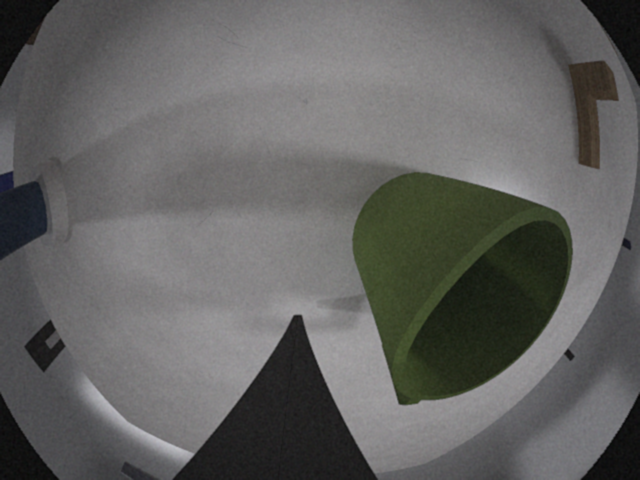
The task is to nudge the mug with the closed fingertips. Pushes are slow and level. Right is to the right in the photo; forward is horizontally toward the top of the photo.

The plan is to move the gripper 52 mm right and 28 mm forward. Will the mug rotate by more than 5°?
No

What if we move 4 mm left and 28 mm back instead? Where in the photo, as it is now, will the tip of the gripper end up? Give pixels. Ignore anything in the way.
[295, 348]

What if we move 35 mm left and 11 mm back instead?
[244, 328]
